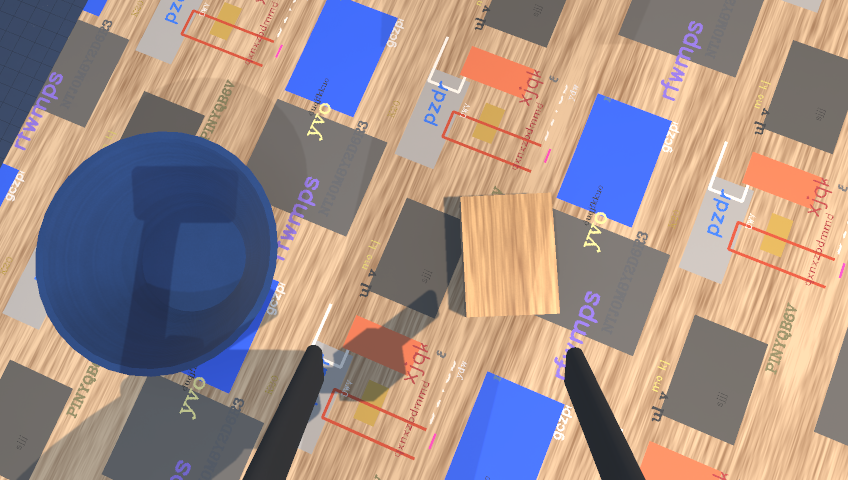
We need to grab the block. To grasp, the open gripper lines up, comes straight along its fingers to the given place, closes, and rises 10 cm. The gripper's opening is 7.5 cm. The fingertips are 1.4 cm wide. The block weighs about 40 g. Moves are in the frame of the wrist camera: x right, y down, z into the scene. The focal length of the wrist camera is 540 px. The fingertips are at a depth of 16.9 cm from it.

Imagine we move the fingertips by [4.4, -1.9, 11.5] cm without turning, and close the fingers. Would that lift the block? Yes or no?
Yes

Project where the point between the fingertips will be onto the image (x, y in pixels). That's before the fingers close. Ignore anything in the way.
[519, 278]

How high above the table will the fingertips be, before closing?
0.9 cm

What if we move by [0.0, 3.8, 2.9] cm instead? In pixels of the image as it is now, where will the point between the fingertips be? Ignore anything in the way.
[440, 448]

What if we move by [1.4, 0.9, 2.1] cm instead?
[481, 375]

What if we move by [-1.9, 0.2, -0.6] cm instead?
[380, 376]

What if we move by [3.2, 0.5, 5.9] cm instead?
[515, 345]

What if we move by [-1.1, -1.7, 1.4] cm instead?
[407, 304]

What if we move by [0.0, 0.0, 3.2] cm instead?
[440, 344]

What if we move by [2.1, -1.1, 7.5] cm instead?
[483, 301]

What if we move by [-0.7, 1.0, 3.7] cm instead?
[421, 369]
